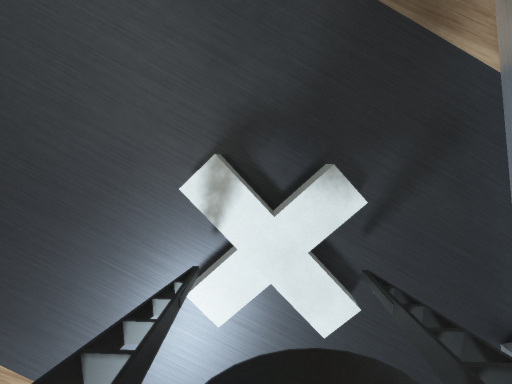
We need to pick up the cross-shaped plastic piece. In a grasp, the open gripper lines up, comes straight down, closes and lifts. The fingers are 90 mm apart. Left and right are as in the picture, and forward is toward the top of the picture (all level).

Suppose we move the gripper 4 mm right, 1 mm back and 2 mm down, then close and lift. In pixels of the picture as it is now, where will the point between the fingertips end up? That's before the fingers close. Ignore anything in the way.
[287, 271]

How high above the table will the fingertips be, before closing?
19 mm

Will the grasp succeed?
No.

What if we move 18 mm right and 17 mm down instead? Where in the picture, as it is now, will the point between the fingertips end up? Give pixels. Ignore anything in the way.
[306, 259]

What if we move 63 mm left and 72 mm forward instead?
[159, 139]
